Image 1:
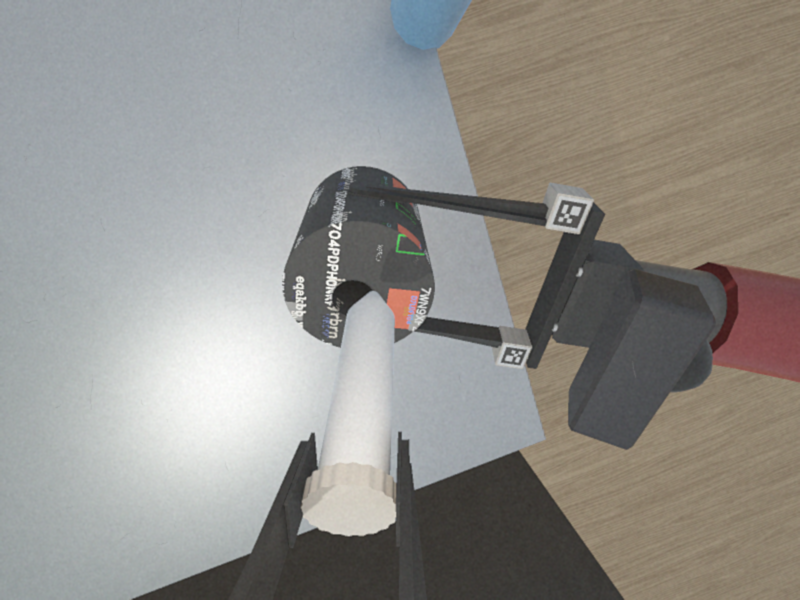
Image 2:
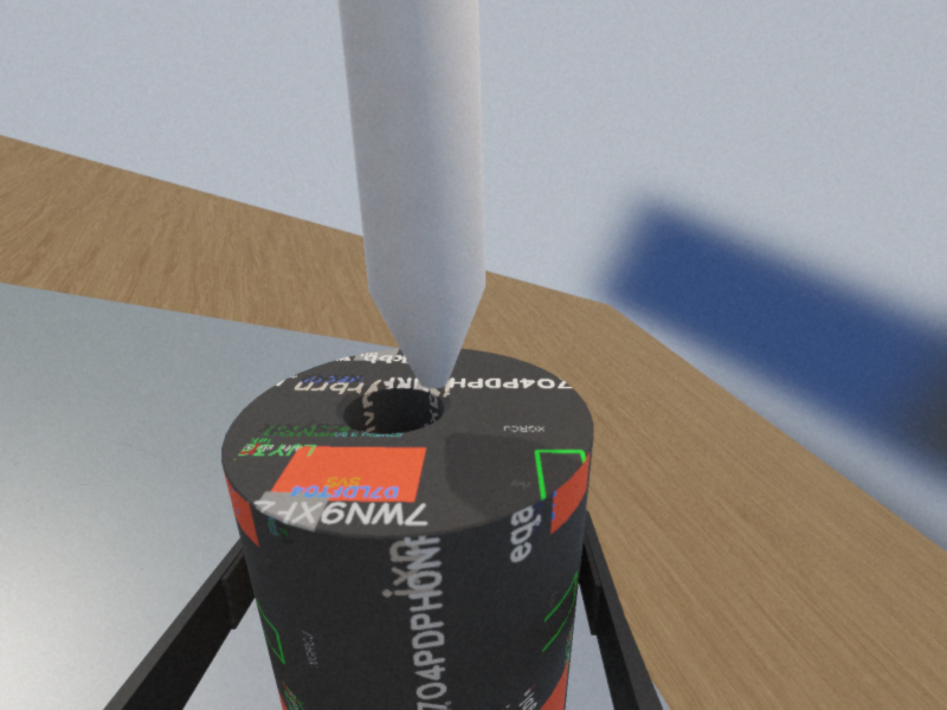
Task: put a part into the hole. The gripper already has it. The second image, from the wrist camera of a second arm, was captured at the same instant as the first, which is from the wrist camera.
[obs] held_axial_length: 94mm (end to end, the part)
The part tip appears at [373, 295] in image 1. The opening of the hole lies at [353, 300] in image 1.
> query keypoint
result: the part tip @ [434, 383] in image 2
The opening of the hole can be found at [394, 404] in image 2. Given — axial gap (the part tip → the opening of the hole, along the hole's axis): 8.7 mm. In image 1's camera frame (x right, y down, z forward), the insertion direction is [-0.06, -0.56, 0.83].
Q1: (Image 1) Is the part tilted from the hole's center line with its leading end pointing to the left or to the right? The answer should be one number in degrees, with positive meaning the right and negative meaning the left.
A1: 3.2
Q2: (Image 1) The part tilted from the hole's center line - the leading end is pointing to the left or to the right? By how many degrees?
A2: Right, 3.2°
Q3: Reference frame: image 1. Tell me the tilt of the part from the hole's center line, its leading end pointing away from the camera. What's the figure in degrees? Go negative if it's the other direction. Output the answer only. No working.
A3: -1.5
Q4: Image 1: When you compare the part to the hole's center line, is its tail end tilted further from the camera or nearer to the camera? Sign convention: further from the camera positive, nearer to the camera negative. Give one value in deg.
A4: 1.5
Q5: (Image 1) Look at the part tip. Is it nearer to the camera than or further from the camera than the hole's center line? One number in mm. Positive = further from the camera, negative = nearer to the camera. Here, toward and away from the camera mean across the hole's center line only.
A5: -9
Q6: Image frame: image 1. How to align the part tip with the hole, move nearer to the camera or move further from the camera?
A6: Further
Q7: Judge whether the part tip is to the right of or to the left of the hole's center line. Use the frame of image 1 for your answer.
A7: Right
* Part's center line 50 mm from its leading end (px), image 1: [364, 380]
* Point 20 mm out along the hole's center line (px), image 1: [351, 326]
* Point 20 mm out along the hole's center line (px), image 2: [386, 308]
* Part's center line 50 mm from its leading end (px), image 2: [412, 58]
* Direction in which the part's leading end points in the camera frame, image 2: [0.03, 0.94, 0.34]
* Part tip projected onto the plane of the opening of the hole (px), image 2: [435, 426]
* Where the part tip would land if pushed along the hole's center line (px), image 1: [373, 285]
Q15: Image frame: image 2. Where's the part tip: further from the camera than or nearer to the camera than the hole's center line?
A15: Nearer
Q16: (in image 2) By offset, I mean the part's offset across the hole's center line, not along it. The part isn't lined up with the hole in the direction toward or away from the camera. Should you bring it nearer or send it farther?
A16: Farther
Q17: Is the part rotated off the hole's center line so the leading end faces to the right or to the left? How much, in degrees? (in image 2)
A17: Right, 1.1°
